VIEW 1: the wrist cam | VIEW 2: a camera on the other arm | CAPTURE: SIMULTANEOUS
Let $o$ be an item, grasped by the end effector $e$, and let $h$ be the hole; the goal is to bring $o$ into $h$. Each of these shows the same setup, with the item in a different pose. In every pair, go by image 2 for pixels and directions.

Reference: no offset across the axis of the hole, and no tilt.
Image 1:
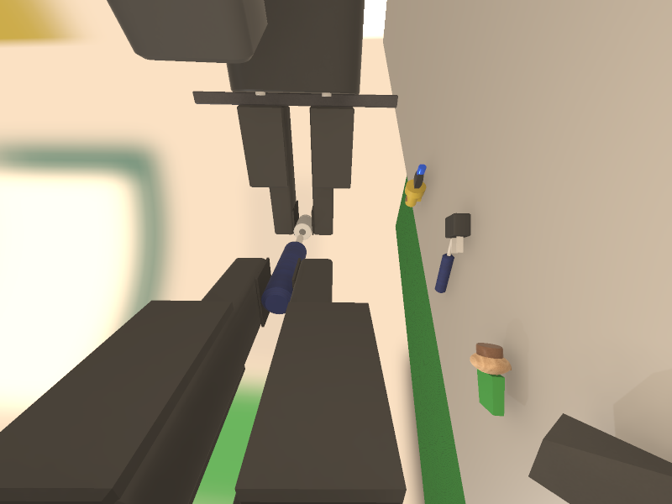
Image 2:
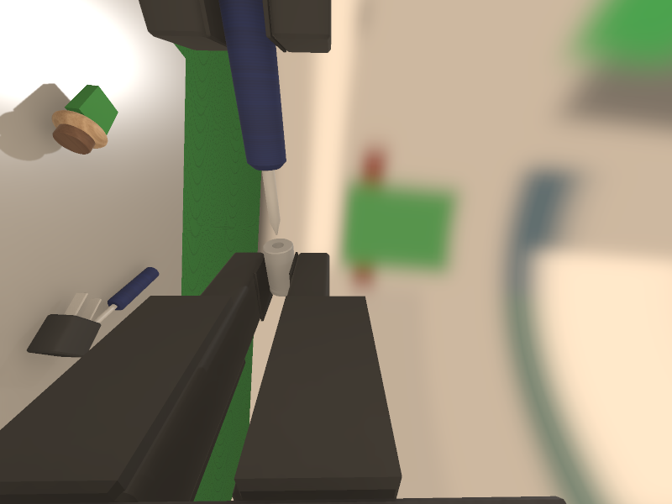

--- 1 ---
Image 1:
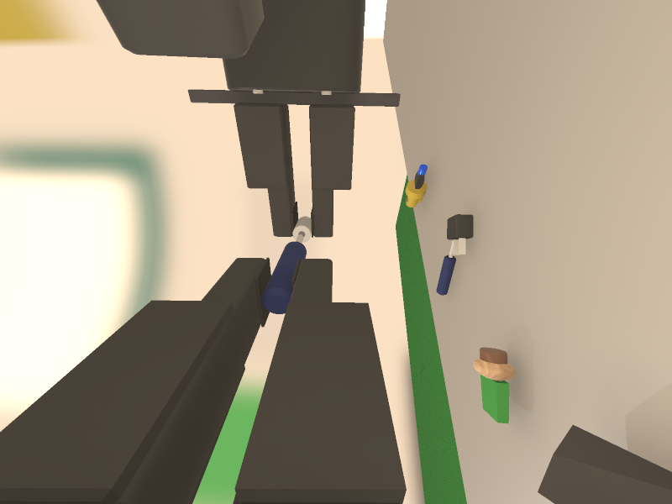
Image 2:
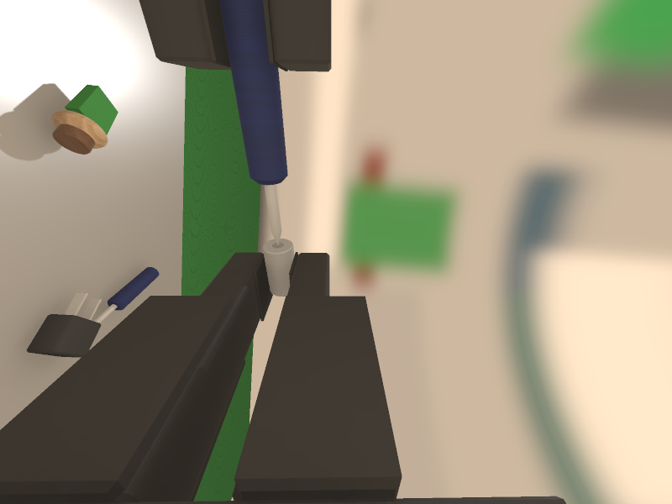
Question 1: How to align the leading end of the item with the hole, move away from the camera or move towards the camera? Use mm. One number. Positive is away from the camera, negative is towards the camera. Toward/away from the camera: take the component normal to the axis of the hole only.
0

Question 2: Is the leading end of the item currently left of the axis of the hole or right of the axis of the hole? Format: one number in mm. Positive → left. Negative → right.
0

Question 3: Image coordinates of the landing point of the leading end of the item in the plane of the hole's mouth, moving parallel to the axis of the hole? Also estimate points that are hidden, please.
[278, 245]

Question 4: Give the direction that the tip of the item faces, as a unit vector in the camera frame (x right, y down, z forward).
[-0.01, 0.84, 0.54]

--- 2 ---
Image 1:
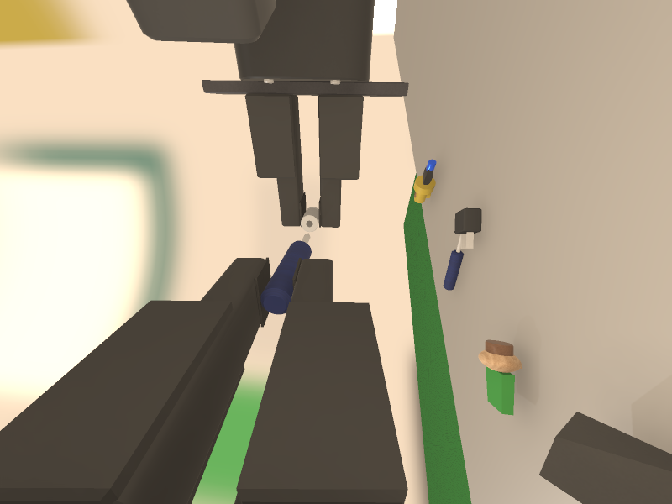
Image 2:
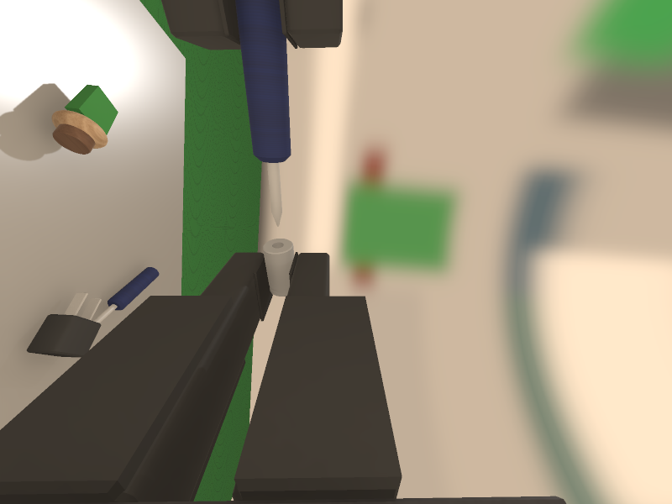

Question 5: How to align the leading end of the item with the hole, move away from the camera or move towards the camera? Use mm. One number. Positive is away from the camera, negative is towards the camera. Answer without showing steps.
-5

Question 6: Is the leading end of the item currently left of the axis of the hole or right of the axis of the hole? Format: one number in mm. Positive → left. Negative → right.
-1

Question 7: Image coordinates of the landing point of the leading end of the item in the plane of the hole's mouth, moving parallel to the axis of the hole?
[279, 239]

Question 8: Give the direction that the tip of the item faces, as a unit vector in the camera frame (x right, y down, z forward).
[-0.06, 0.85, 0.53]
